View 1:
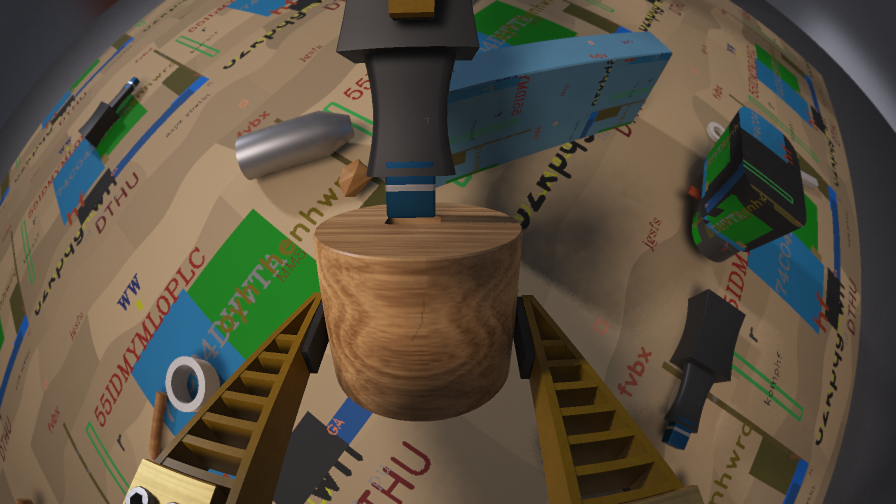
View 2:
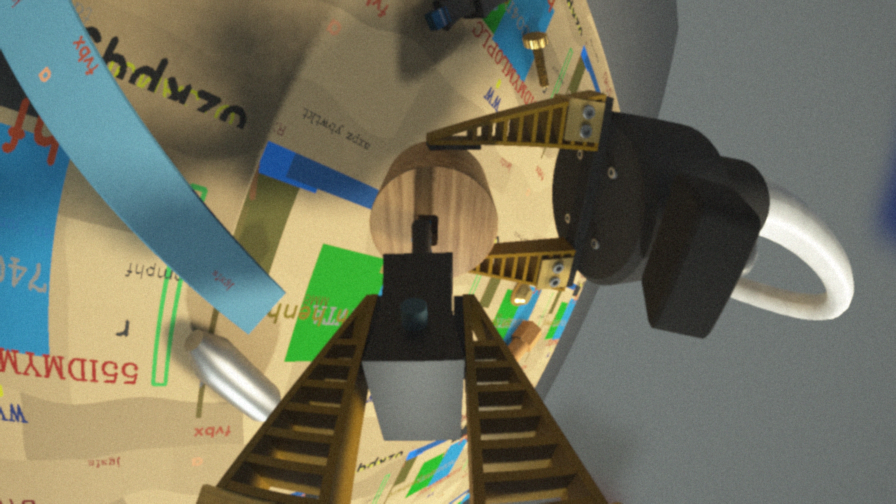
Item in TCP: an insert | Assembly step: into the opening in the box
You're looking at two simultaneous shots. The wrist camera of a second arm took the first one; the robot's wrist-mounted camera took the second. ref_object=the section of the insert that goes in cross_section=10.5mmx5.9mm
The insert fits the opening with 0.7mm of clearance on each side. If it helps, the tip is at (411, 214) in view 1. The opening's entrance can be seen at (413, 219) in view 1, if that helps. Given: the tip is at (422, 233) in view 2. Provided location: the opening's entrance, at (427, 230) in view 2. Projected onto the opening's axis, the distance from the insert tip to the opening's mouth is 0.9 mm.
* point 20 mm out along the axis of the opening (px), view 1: (412, 127)
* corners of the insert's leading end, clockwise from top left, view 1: (390, 211), (434, 210), (434, 217), (387, 218)
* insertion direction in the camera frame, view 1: [-0.01, 0.94, 0.35]
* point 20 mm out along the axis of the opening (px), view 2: (424, 262)
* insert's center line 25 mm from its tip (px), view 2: (420, 275)
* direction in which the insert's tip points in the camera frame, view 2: [-0.05, -0.53, 0.85]
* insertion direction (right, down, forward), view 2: [-0.02, -0.53, 0.85]
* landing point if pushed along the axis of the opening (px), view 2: (422, 232)
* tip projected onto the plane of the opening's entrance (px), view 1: (411, 218)
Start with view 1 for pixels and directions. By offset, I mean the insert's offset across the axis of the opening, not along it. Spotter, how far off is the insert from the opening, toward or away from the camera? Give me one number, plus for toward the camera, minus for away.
-2 mm
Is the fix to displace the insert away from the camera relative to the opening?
No
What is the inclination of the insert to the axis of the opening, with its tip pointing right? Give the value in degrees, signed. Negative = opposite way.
0
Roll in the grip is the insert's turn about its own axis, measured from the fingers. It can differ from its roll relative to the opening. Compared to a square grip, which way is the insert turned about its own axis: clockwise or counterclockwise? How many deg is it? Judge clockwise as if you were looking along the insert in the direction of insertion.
0°
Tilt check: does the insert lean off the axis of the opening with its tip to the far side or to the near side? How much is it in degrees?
2° to the far side
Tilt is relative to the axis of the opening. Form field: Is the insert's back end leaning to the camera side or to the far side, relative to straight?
The back end leans 2° to the camera side.
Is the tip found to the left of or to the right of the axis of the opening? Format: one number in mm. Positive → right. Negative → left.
0
